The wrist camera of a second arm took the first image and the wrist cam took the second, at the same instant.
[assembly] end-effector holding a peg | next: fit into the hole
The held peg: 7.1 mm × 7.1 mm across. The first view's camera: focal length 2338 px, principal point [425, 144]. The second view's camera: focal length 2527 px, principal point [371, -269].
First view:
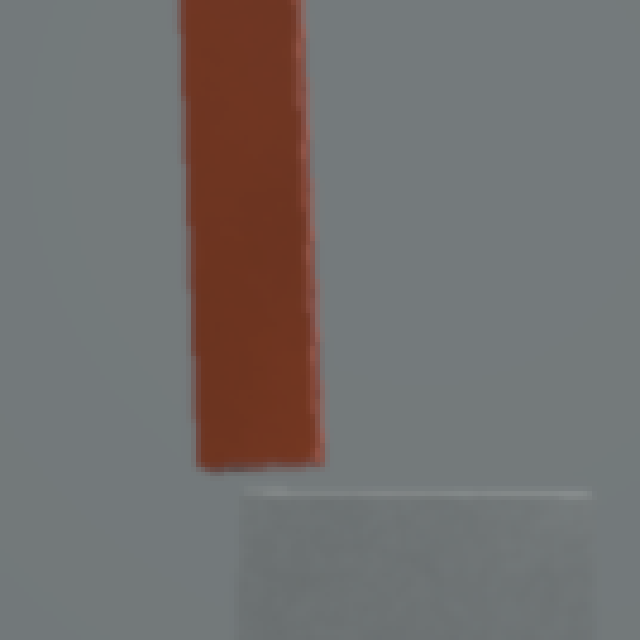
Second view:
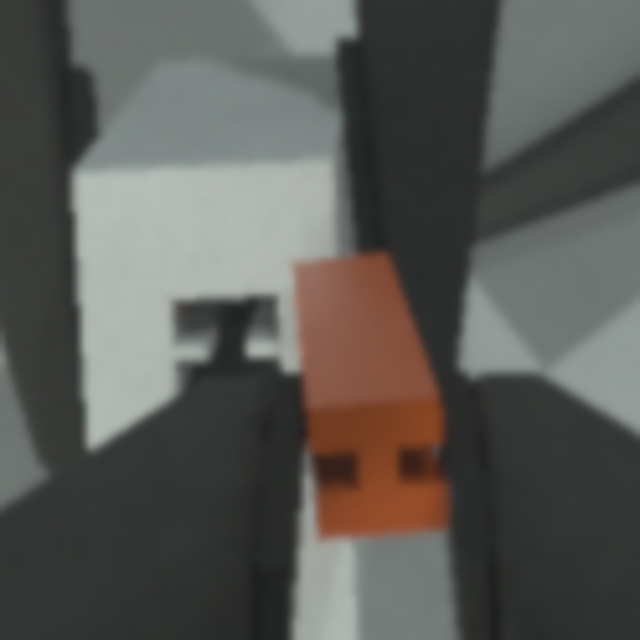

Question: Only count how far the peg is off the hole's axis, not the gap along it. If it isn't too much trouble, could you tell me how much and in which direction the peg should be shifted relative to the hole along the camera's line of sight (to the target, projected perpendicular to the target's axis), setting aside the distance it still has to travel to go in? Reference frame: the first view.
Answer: 2.6 mm away from the camera
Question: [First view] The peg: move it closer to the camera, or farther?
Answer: Farther
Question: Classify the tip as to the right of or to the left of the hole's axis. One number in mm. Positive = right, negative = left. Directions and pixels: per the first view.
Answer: -9.2
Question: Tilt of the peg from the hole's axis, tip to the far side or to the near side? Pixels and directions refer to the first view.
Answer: Far side
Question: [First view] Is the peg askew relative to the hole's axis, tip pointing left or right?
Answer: Right
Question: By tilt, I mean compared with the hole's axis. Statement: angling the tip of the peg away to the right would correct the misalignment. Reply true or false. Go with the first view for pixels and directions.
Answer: false
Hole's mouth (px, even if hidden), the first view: [411, 511]
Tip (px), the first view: [262, 467]
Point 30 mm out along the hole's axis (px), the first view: [418, 40]
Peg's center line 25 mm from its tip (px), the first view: [245, 62]
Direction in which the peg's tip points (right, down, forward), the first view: [0.06, 0.98, -0.19]
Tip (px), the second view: [342, 305]
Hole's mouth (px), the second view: [228, 350]
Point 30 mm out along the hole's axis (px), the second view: [194, 464]
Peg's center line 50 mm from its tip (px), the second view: [376, 459]
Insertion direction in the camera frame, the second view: [0.02, 0.00, 1.00]
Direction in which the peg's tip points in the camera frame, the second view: [-0.05, 0.06, 1.00]
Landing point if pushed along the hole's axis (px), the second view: [343, 298]
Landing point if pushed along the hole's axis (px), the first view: [261, 505]
